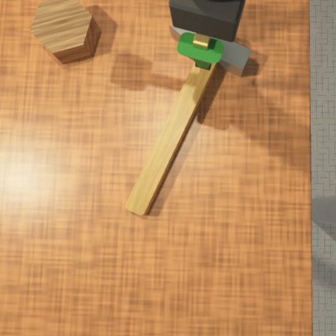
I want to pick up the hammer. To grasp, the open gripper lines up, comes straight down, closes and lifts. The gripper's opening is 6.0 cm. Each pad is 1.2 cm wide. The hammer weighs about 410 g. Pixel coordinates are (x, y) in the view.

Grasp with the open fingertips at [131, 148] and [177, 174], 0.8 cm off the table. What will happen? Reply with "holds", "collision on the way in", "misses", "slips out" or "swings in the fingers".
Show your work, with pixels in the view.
Way in: clear.
The fingers overlap it by 1.1 cm from their tips.
Width at the pads: 2.2 cm
Once gripped, the pads press on it head-on.
Weight: about 410 g
Center of mass: [210, 59], 13.4 cm horizontally from the middle of where it's gripped
That's more twist than the pads can resist.
Answer: swings in the fingers
